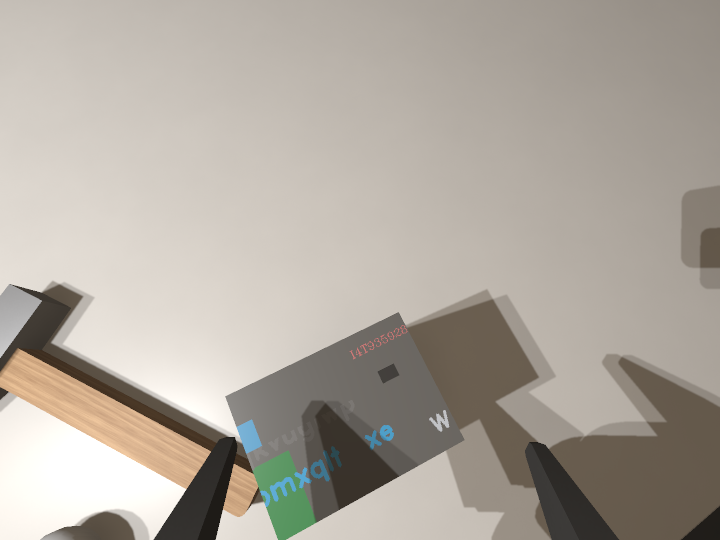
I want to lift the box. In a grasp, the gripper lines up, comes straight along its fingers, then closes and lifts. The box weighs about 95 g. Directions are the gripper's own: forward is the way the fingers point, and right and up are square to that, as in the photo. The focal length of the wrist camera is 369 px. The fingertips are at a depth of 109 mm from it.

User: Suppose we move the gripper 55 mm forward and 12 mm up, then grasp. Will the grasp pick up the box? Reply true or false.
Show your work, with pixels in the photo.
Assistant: Open fingertips: (268, 293) and (482, 298)
Their height above the table: 100 mm
Way in: clear.
Between the pads: nothing. They close 4 mm to the side of it.
Answer: false

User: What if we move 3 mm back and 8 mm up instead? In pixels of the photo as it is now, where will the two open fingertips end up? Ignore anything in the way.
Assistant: (229, 434) and (538, 439)

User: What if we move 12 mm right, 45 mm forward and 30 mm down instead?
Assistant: (301, 384) and (495, 388)

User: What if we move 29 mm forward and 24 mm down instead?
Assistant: (265, 406) and (482, 410)

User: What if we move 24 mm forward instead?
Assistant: (255, 376) and (501, 381)

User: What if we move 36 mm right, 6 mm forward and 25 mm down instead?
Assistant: (357, 467) and (602, 470)

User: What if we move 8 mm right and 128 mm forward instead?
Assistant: (311, 234) and (458, 238)

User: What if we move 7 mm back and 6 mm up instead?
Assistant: (225, 452) and (542, 457)
